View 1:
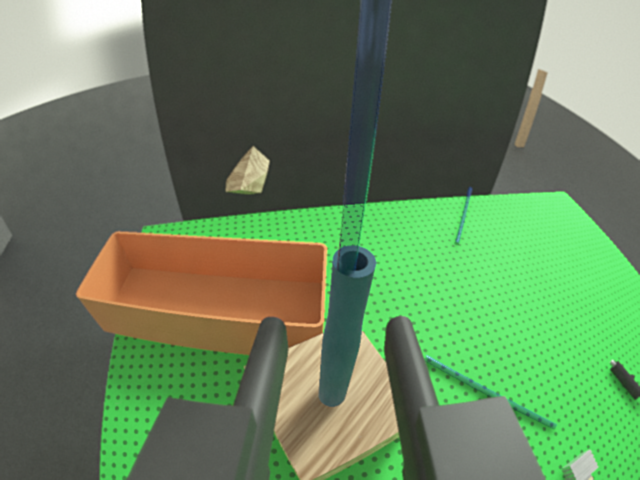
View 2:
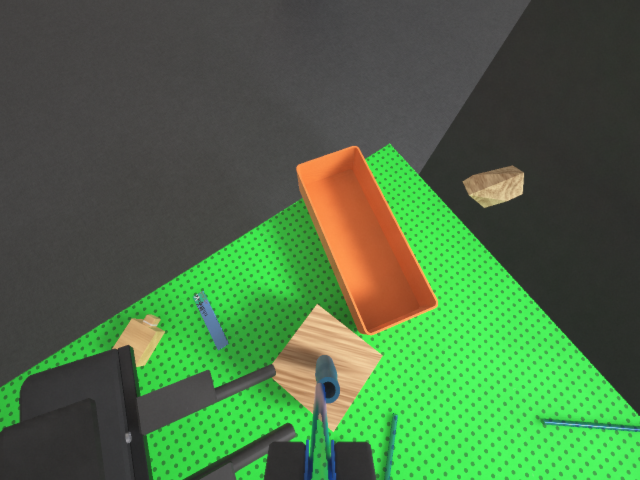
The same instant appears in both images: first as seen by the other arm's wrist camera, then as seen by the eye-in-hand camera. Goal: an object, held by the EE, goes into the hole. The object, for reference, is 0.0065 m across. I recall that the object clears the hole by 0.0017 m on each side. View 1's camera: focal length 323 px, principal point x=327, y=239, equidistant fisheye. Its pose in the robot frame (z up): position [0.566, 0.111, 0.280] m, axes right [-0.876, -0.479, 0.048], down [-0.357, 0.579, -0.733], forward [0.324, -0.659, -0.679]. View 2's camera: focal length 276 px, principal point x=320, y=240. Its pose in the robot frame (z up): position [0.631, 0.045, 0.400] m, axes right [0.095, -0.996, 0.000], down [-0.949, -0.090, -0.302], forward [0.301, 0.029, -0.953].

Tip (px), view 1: x=346, y=268
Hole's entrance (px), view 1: x=354, y=260
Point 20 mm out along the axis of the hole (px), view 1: x=361, y=216
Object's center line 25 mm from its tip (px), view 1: x=353, y=209
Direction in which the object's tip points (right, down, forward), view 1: [-0.05, 0.73, 0.68]
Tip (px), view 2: x=319, y=388
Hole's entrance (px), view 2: x=328, y=389
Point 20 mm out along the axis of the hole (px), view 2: x=329, y=397
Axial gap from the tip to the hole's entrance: 1 mm
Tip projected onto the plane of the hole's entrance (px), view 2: x=319, y=387
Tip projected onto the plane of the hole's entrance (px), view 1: x=345, y=269
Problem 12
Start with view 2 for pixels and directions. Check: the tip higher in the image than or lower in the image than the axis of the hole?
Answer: Higher
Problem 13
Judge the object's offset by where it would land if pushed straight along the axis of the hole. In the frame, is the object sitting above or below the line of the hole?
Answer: Above
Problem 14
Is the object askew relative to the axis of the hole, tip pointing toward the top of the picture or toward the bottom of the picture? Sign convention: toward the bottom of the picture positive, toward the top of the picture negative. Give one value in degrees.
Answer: 0
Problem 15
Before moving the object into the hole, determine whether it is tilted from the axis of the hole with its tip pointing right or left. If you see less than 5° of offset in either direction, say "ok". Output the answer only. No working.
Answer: ok
